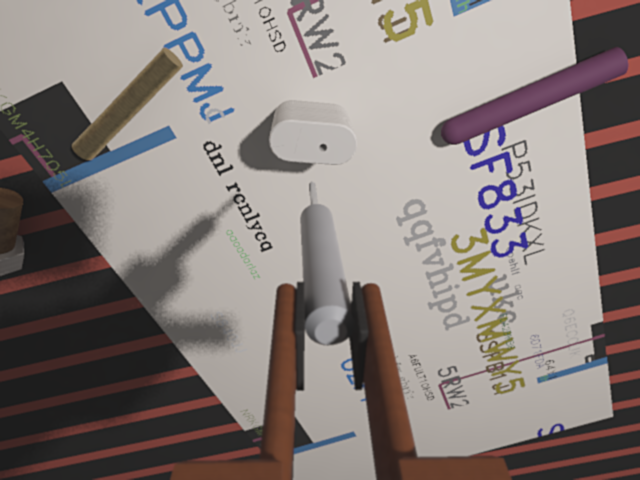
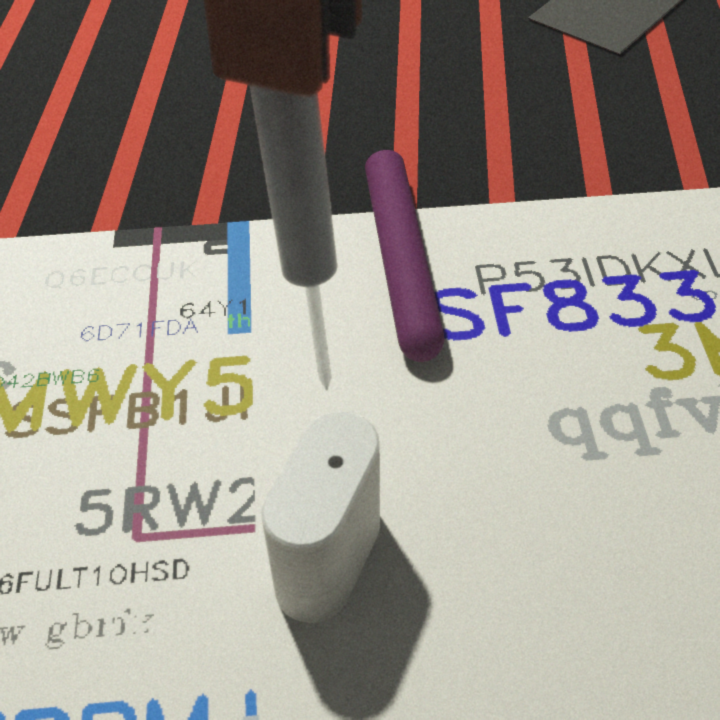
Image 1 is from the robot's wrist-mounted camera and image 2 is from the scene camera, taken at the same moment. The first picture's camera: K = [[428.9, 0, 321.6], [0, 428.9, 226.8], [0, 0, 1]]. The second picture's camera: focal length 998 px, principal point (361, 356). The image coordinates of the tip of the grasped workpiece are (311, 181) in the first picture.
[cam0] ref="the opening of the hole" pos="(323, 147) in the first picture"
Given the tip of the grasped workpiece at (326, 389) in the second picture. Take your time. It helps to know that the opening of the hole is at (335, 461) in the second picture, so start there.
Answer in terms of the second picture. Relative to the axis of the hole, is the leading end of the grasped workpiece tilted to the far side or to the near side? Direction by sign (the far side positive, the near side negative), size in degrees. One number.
-3
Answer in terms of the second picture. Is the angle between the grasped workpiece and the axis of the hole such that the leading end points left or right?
right
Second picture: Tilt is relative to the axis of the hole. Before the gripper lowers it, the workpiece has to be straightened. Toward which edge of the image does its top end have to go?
Right
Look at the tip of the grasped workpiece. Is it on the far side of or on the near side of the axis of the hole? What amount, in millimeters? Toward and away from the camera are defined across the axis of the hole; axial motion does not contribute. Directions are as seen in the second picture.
6.2 mm to the near side
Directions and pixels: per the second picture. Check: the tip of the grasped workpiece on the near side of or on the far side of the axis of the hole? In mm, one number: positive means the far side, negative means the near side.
-6.2
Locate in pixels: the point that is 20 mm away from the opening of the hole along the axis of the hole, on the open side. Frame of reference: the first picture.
(325, 163)
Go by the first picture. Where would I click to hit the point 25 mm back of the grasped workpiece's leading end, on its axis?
(314, 206)
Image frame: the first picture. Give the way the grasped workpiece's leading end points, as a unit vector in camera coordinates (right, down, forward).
[-0.07, -0.44, 0.90]
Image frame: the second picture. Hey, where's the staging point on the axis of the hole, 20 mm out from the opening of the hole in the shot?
(332, 413)
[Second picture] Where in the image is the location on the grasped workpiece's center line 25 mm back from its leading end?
(315, 307)
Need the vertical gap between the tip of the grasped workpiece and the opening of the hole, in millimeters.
36.6
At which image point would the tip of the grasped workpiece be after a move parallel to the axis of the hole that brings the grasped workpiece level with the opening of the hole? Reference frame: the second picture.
(333, 483)
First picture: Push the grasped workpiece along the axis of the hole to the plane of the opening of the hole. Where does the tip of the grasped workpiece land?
(310, 150)
